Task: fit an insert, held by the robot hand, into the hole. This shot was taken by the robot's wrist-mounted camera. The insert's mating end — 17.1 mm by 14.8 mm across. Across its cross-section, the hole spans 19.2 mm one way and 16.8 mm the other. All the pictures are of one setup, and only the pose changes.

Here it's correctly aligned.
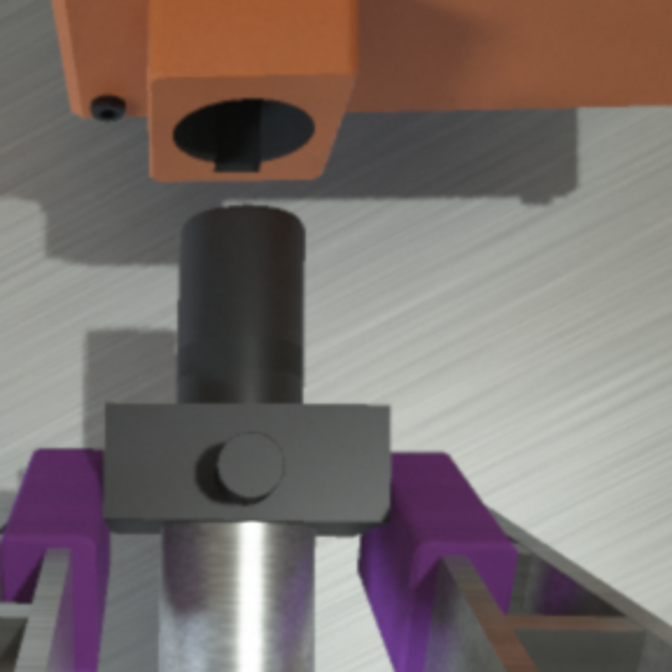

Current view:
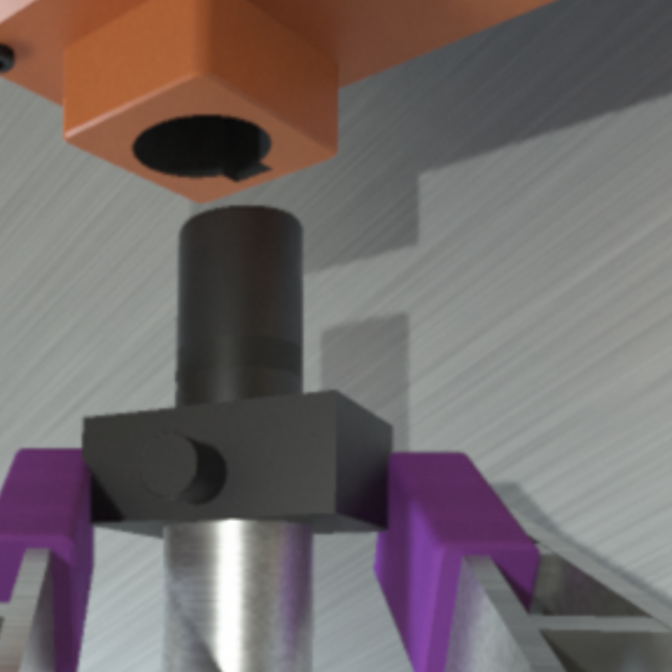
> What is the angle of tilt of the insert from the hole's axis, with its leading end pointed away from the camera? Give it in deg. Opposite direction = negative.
1
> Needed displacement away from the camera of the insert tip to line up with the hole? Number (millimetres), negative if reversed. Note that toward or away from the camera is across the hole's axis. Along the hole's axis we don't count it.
1.2
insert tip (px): [240, 229]
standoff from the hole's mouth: 10.7 mm

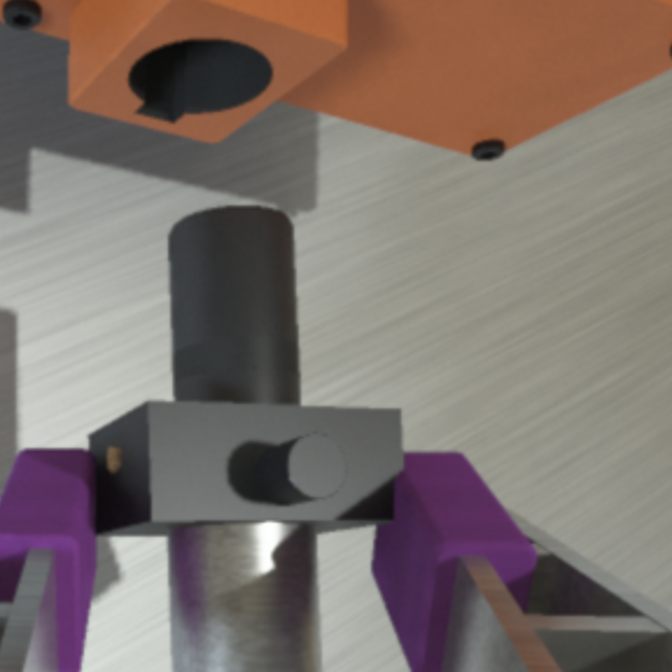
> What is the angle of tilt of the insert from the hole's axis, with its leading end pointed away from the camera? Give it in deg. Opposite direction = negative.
-1
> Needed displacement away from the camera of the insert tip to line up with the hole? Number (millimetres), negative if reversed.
-3.5
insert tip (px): [230, 228]
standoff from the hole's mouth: 16.6 mm

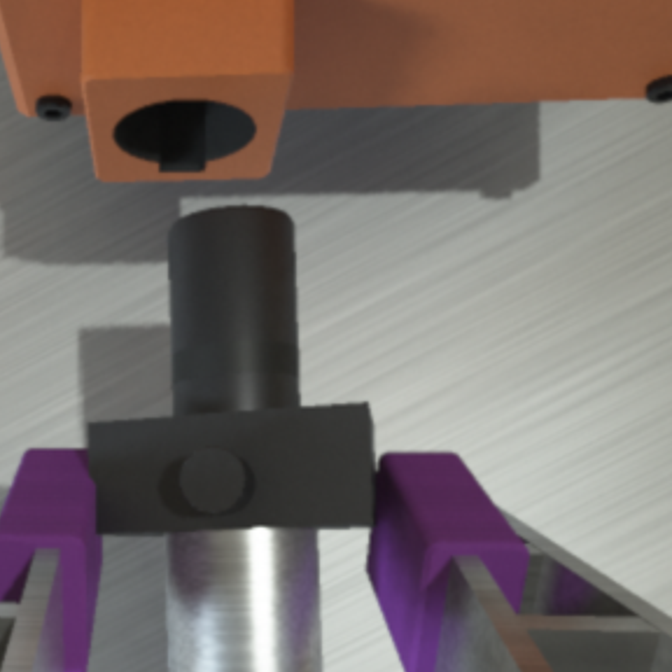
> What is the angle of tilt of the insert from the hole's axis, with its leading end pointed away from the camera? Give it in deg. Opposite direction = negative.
-3
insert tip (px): [230, 225]
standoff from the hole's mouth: 11.0 mm

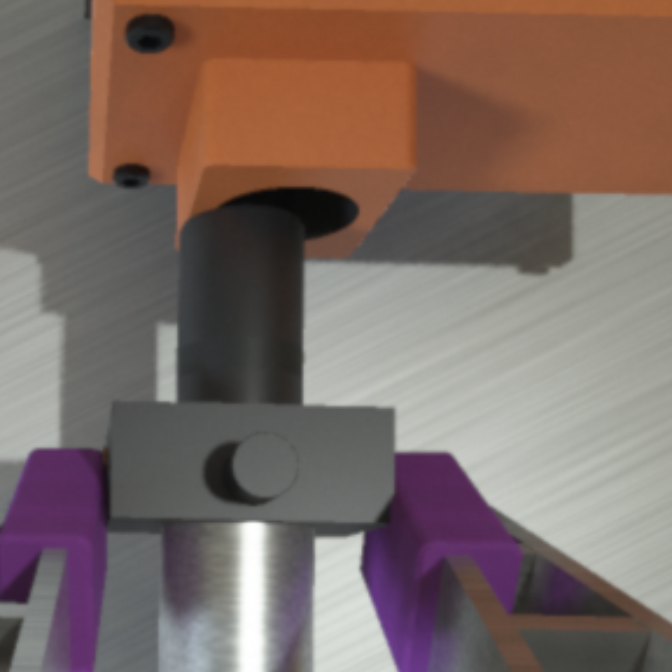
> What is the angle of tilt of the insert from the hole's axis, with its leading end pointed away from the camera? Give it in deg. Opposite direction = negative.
0
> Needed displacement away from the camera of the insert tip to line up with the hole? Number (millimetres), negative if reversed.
-2.5
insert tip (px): [241, 228]
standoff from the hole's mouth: 0.2 mm

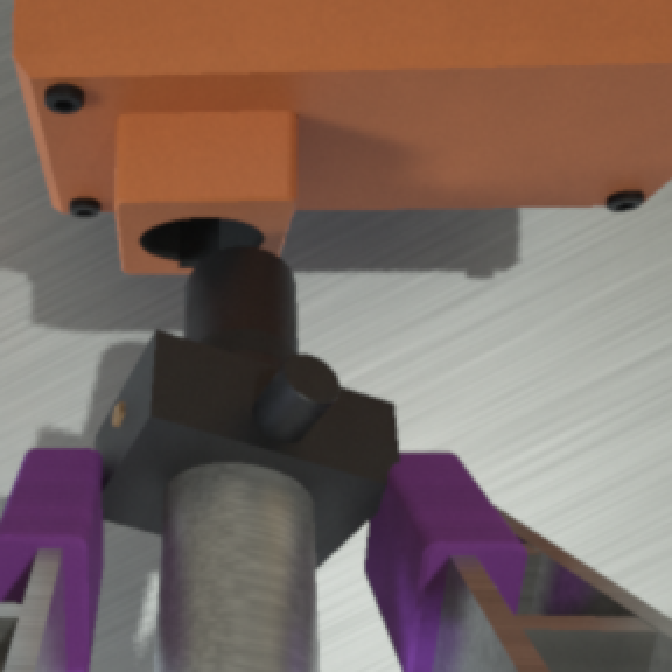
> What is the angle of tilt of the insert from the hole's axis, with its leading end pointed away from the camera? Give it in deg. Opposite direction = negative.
29
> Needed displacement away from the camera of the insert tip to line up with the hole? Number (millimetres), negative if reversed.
-0.9
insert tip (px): [240, 287]
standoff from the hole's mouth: 6.1 mm

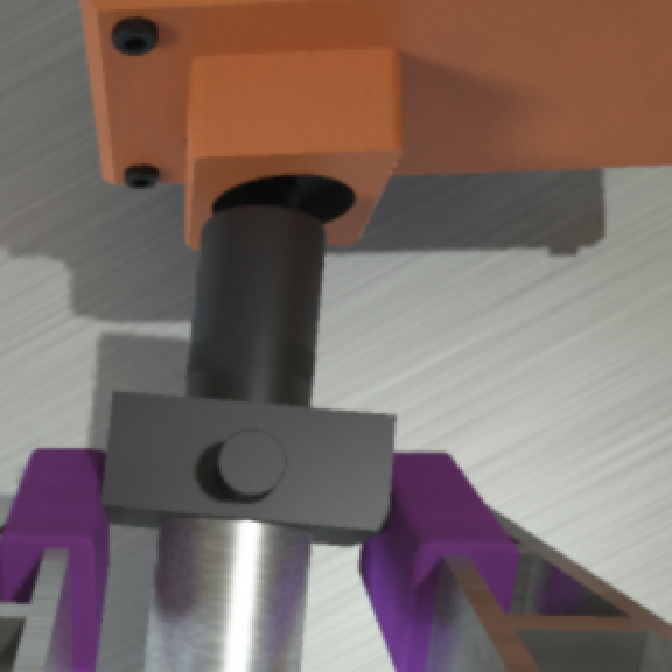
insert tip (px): [263, 229]
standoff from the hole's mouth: 3.0 mm

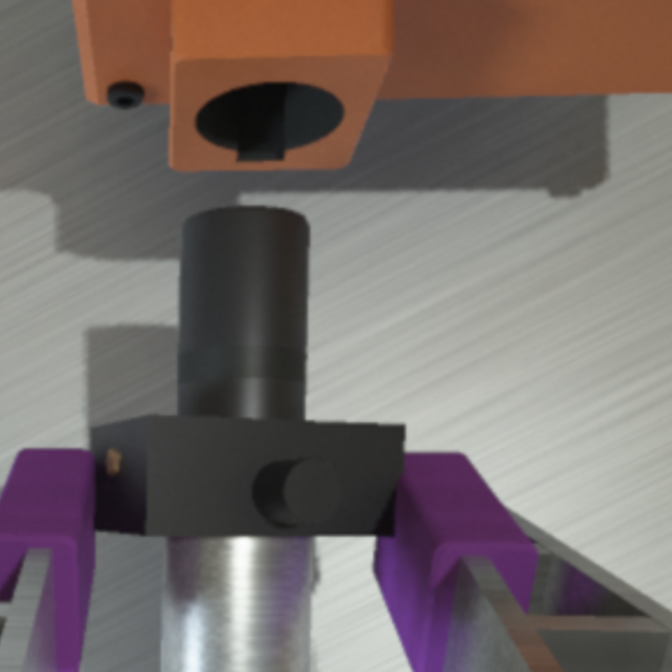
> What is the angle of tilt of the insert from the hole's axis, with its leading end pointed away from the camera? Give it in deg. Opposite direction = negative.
-6
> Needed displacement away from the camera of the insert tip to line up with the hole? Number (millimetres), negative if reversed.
-1.2
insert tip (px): [244, 223]
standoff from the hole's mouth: 11.5 mm
